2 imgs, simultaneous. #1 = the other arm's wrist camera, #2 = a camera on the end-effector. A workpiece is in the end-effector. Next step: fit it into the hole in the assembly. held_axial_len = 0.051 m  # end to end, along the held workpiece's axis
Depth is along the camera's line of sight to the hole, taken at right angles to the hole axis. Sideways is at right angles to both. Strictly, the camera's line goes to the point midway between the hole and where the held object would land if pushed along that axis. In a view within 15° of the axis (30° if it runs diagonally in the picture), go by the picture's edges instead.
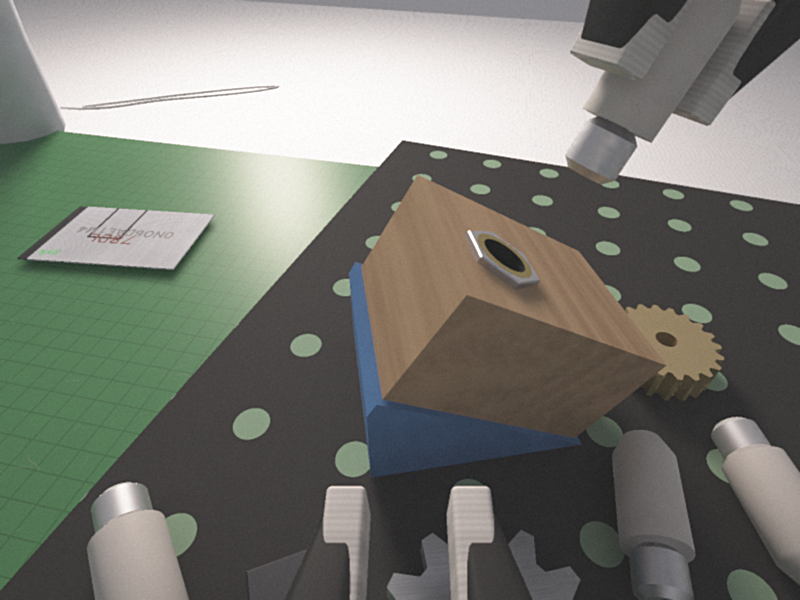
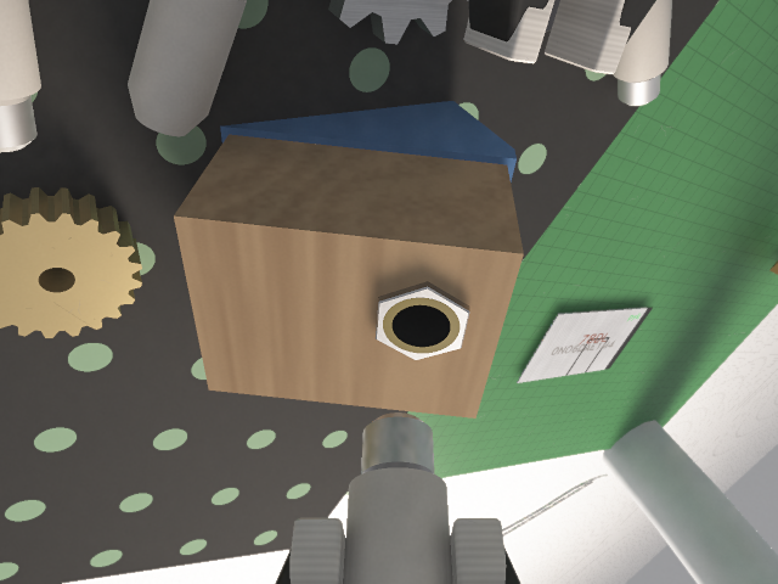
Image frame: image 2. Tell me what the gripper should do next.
Tilt the workpiece's rear end 4° left and 8° towards the camera, pivoting on its tip. Move the workpiece 4 mm right. Then push it straight in.
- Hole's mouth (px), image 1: [504, 255]
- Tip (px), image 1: [584, 175]
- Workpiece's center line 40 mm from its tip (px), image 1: [685, 16]
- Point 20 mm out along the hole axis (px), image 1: [548, 201]
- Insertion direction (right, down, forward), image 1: [-0.50, 0.70, 0.51]
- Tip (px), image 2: [397, 424]
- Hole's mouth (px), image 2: [421, 326]
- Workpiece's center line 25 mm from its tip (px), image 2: [397, 547]
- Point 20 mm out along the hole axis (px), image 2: [418, 387]
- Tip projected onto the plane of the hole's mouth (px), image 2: [405, 325]
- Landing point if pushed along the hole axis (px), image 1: [514, 259]
